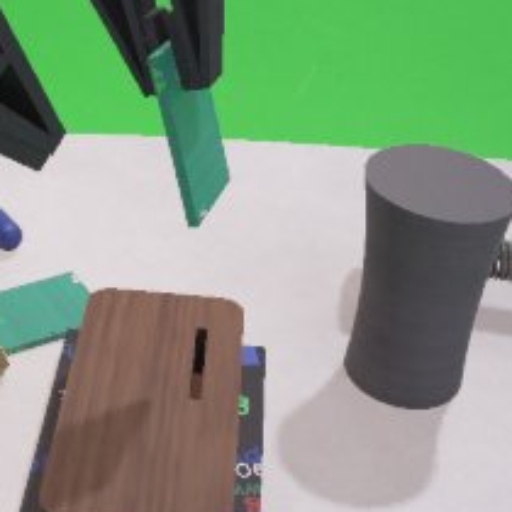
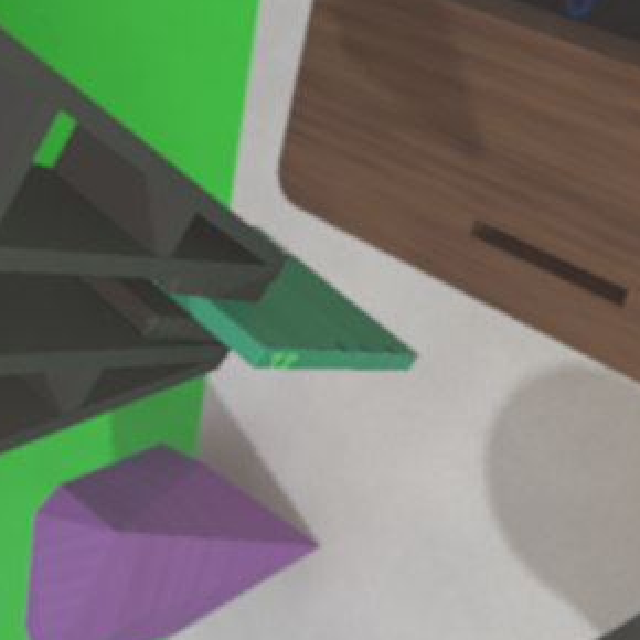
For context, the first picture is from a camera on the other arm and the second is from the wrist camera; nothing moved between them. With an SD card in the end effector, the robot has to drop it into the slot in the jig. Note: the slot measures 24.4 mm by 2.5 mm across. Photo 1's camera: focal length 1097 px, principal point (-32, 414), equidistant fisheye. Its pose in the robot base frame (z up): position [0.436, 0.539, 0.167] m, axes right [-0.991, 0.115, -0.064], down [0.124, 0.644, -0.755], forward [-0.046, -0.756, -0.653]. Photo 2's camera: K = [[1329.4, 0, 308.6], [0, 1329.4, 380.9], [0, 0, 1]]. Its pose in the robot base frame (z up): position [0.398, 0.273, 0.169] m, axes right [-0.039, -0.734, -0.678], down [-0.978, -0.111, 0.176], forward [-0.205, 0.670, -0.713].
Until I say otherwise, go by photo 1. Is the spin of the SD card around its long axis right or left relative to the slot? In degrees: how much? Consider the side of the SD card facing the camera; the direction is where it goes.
left, 12°
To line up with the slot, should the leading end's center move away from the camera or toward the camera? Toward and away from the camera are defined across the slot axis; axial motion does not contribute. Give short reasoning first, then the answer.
Photo 1: leading end at (210, 203), slot at (198, 362)
Photo 2: leading end at (332, 296), slot at (545, 261)
Let g be the gap along the axis, d the offset away from photo 1's camera, and s the offset to the right in photo 1
s ≈ 0.0 mm
In photo 1 it looks 30.0 mm out along the axis: 0.79 g + 0.62 d = 30.0
In photo 2 it looks 22.8 mm out along the axis: 0.55 g - 0.71 d + 0.44 s = 22.8
Solving: g = 39.3 mm, d = -1.7 mm
Final answer: away
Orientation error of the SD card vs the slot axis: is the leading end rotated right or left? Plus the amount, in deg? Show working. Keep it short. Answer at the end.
Leading end at (210, 203)
20 mm back along its center line: (187, 102)
If it were straight, that would be at (216, 107)
The difference has a component of 29.5 px left
At about 5.53 px/mm, that's 29.5 / 5.53 = 5.3 mm
Its rear end leans asin(5.3 / 20) = 15° that way, so its leading end points right
Final answer: right, 15°
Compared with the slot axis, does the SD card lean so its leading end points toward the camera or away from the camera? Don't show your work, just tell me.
toward
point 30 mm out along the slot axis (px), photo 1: (208, 240)
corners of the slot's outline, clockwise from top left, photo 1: (196, 327), (207, 328), (200, 400), (188, 398)
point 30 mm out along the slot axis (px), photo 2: (397, 291)
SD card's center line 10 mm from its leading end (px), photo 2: (286, 291)
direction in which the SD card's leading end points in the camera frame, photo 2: [0.47, 0.00, 0.88]
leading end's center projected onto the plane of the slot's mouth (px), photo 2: (536, 256)
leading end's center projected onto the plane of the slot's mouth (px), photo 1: (198, 366)
